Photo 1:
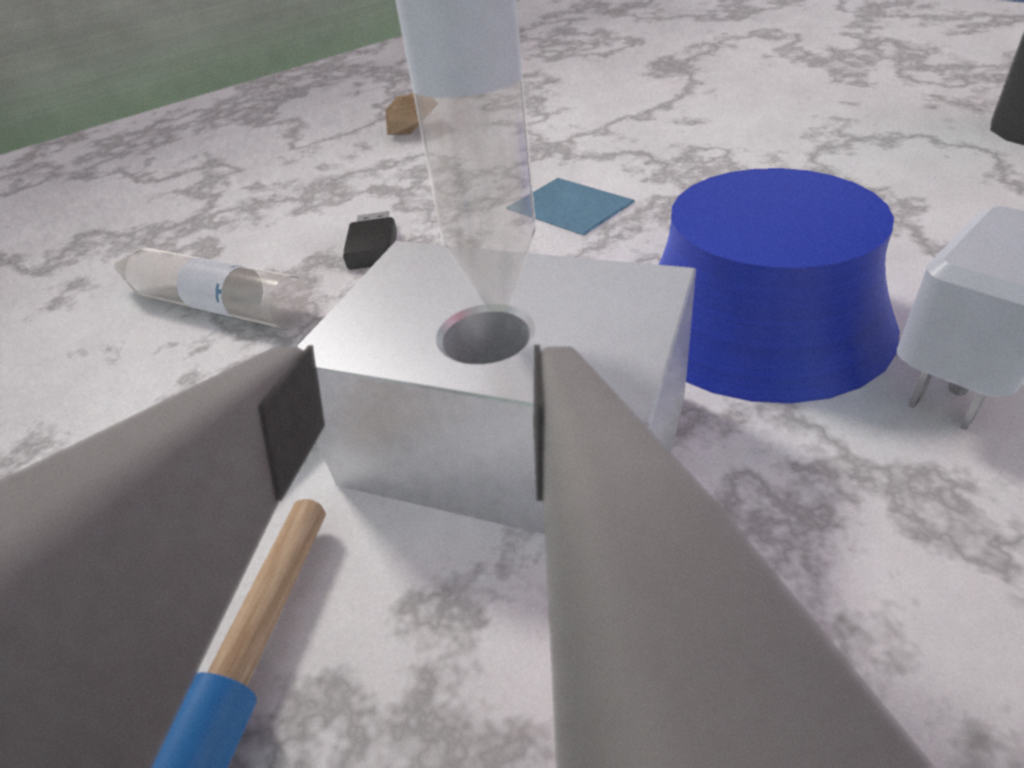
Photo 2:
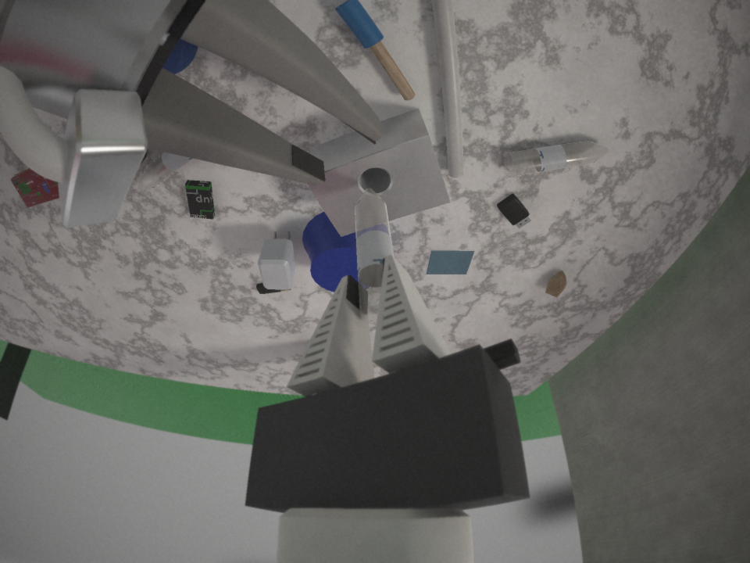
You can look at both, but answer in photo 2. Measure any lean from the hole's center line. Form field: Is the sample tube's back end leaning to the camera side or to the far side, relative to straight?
The back end leans 3° to the far side.
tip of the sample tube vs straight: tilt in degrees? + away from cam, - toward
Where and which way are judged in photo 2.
-3°
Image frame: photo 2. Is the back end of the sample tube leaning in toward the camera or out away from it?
away
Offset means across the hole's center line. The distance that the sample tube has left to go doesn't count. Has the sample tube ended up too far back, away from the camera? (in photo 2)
Yes
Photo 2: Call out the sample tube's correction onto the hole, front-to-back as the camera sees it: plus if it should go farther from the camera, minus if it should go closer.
-1.2 mm
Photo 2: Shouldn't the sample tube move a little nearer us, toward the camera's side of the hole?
Yes
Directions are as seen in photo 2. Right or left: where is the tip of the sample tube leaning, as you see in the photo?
left
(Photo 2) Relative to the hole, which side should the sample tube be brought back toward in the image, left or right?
Right
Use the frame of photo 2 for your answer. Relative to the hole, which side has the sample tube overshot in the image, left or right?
Left
